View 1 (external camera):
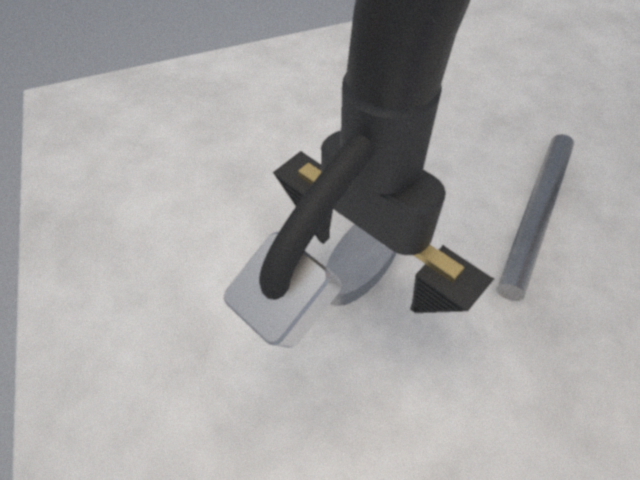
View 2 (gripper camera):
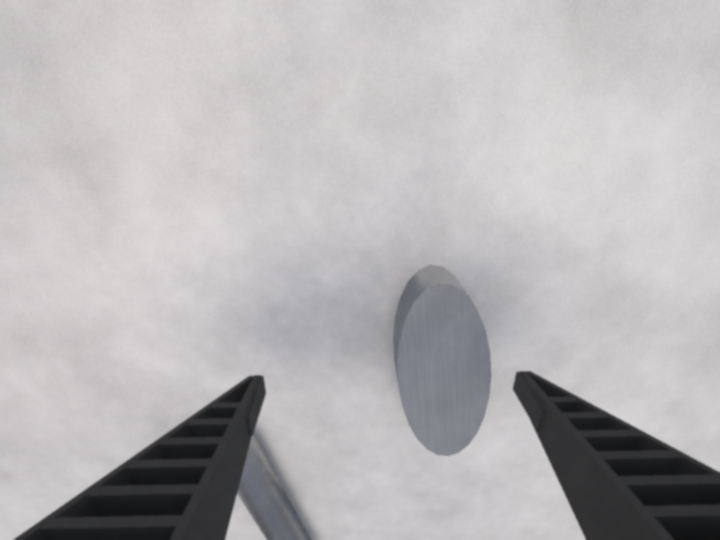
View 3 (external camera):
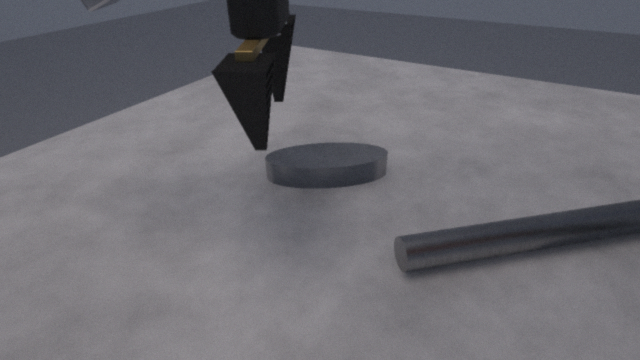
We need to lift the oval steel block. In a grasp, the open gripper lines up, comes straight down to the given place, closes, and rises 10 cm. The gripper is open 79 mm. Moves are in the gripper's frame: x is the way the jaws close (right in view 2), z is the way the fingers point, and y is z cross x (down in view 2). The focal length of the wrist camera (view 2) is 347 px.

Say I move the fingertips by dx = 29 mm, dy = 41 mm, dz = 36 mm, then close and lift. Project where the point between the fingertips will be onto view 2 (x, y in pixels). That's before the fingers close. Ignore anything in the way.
[443, 395]

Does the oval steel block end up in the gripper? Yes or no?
No

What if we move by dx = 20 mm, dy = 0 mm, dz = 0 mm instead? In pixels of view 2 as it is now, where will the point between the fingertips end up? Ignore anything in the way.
[454, 381]

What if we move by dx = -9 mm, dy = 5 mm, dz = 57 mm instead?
[360, 307]

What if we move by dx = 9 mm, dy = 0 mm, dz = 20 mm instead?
[408, 343]

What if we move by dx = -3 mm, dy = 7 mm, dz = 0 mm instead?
[379, 399]
